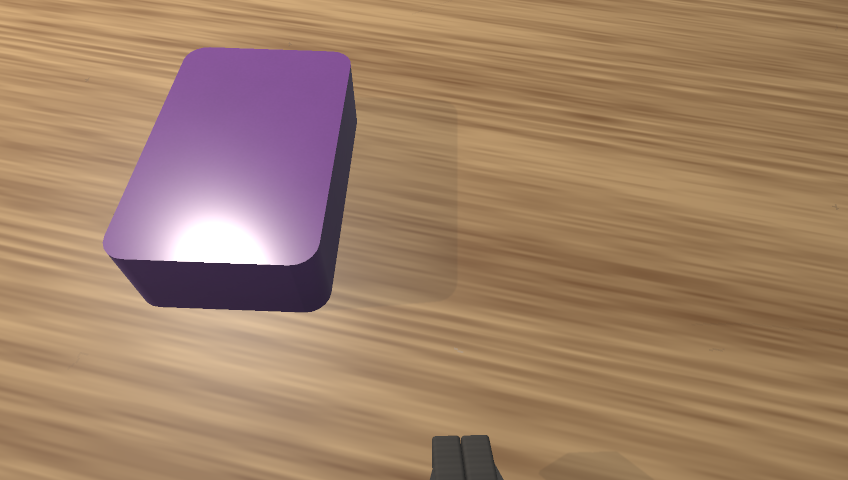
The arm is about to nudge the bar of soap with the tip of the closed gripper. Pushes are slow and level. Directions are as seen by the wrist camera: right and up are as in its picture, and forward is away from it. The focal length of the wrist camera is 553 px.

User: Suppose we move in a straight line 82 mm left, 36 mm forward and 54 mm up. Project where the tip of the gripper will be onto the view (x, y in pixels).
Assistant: [151, 200]

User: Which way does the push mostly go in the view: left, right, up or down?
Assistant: left

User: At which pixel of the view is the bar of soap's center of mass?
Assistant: [253, 168]

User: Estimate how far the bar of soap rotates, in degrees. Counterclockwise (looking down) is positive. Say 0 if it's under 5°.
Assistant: -23

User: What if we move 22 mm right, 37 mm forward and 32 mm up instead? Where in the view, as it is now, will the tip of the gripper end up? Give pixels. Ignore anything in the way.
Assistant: [533, 282]

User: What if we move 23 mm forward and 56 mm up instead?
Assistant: [454, 188]
